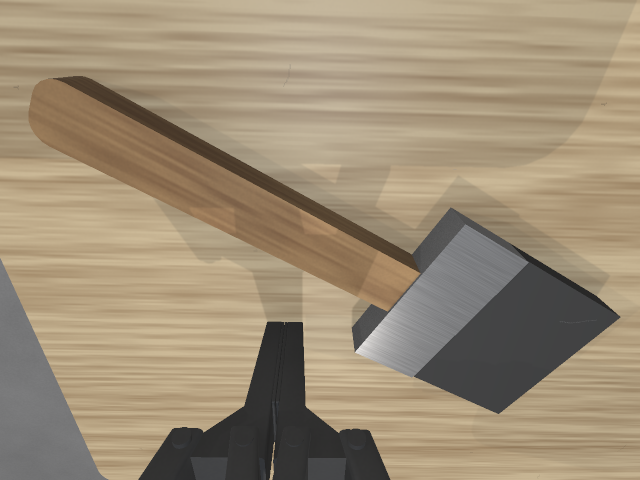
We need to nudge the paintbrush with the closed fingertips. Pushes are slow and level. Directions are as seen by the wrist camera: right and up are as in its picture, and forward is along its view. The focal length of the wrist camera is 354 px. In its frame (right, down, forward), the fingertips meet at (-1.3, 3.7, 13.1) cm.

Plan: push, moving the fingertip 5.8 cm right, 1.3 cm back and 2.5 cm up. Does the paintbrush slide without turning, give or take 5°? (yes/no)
yes

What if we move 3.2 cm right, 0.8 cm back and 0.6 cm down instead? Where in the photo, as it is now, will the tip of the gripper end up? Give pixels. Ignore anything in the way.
(376, 365)

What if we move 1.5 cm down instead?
(285, 381)
